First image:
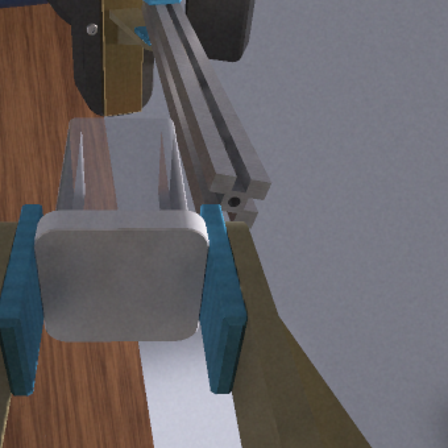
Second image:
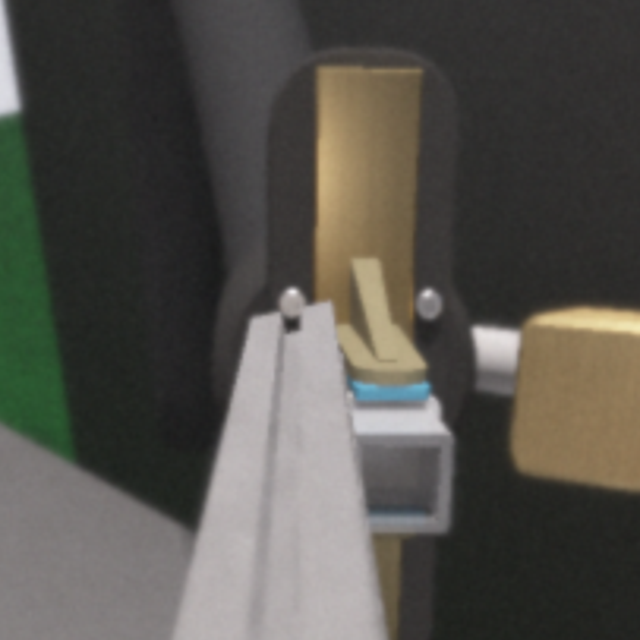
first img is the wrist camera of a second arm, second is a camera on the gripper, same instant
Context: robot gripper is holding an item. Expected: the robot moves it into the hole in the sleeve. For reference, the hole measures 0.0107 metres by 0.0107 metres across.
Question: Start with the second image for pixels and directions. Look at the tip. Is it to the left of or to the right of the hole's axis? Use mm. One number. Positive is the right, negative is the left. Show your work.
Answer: Tip at (299, 349), hole at (400, 483)
Gap along the axis ≈ 9.2 mm
Pushed straight in, it lands at (296, 339)
Its miss has a component of 106.0 px to the left
Scale that way ≈ 7.38 px/mm
Offset = 106.0 / 7.38 = 14.4 mm
=> -14.4
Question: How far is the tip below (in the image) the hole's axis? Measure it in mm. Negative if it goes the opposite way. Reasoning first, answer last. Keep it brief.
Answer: Tip at (299, 349), hole at (400, 483)
Gap along the axis ≈ 9.2 mm
Pushed straight in, it lands at (296, 339)
Its miss has a component of 144.7 px toward the top of the picture
Scale that way ≈ 7.39 px/mm
Offset = 144.7 / 7.39 = 19.6 mm
=> -19.6
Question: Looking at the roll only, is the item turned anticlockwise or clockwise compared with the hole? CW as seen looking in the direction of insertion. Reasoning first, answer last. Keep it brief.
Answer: Across its tip, its midline runs from (260, 357) to (338, 341)
Matched to the hole, that would run from (259, 348) to (339, 350)
So it's rolled about 13° anticlockwise
=> Anticlockwise
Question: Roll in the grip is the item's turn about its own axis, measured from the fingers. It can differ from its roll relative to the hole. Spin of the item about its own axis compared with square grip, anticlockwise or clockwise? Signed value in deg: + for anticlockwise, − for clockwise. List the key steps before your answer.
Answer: Across its tip, its midline runs from (260, 357) to (338, 341)
Square in the fingers, that would run from (259, 348) to (339, 350)
So it's rolled about 13° anticlockwise
=> +13
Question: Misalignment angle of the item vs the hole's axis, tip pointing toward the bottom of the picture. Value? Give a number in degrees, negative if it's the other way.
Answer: -2
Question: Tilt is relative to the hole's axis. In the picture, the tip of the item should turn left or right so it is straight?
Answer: left
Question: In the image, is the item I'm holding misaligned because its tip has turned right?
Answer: Yes
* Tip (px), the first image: (234, 202)
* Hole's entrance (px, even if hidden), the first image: (121, 161)
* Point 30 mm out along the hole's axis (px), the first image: (121, 71)
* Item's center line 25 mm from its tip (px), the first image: (208, 133)
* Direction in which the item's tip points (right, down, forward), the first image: [0.06, 0.55, -0.83]
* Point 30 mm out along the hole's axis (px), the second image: (432, 545)
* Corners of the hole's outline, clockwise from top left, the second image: (363, 445), (441, 445), (437, 521), (360, 521)
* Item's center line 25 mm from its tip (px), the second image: (299, 391)
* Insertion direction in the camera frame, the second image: [-0.05, -0.35, 0.94]
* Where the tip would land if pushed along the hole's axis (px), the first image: (244, 238)
